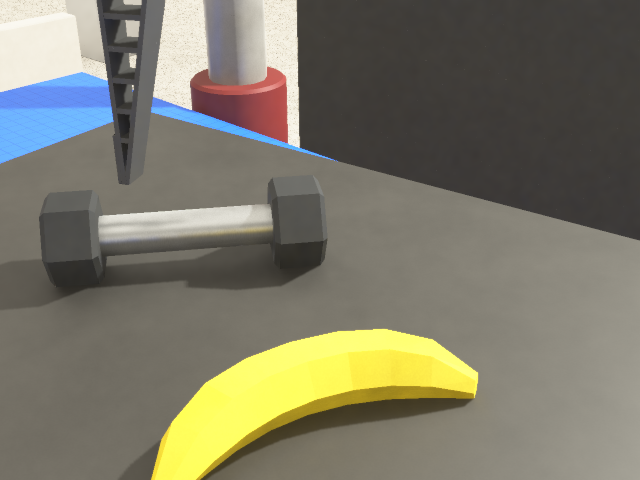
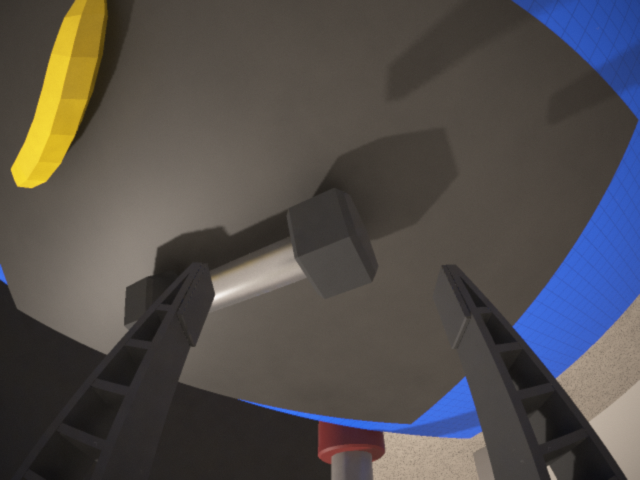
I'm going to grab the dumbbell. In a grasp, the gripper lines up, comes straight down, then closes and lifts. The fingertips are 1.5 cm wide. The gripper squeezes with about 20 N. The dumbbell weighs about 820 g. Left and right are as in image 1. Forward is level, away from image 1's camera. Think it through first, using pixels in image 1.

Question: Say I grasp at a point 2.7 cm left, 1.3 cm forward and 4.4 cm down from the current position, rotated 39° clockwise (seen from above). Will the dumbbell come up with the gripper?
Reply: Open fingertips: (6, 206) and (51, 260)
Their height above the table: 2.9 cm
Way in: clear.
The fingers overlap it by 1.8 cm from their tips.
They only catch its edge, so the first finger pushes it aside.
Answer: No
